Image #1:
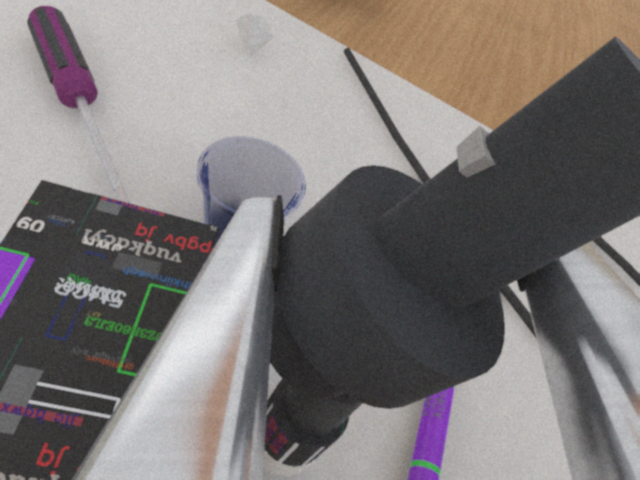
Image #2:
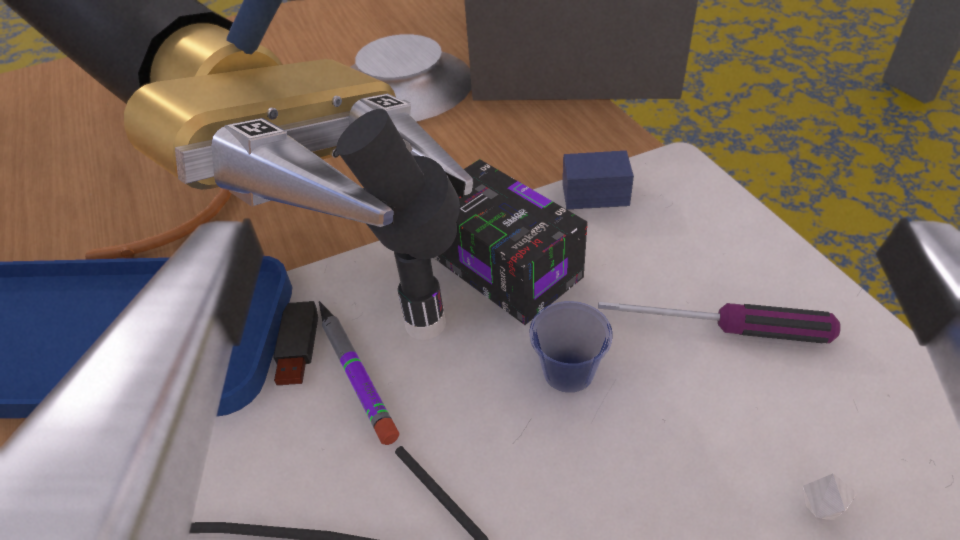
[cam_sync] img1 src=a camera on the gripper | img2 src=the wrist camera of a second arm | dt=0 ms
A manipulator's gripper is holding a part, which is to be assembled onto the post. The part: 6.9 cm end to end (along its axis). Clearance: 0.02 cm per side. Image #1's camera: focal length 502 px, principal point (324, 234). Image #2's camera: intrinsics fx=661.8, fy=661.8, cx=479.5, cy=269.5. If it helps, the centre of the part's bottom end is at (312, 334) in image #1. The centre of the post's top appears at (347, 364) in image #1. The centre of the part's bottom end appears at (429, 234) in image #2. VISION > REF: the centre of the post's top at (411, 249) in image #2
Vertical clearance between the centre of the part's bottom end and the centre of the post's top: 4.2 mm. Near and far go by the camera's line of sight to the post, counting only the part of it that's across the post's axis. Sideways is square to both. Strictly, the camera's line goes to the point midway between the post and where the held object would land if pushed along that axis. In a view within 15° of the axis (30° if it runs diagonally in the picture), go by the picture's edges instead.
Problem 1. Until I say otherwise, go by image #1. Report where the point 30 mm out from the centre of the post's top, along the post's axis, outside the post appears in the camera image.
(412, 289)
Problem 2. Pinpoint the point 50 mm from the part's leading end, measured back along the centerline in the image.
(530, 196)
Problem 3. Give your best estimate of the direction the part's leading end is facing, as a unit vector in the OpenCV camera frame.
[-0.60, 0.50, 0.62]
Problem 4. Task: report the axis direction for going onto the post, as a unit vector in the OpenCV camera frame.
[-0.31, 0.59, 0.74]
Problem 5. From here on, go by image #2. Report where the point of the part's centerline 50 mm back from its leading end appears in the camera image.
(383, 164)
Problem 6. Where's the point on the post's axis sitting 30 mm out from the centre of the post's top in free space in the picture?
(400, 195)
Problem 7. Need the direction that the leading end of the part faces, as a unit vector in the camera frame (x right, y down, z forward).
[0.28, 0.47, 0.84]
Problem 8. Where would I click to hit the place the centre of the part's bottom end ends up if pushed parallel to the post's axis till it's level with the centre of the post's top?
(430, 241)
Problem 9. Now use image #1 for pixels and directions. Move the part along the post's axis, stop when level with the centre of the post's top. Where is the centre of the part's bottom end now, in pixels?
(306, 343)
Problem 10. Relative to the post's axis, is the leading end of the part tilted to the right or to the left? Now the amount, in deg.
left, 16 degrees
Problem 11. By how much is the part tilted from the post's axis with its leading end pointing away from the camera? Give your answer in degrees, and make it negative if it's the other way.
-11
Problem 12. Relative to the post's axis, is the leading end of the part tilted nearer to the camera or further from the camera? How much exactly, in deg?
nearer, 11 degrees
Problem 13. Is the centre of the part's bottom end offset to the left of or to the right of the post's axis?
left
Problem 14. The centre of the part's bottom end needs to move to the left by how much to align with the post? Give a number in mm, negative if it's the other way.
-9.1
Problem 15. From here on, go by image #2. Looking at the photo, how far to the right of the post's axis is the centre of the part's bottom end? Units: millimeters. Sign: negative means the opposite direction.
8.9
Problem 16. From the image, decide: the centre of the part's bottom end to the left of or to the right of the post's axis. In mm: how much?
right, 8.9 mm
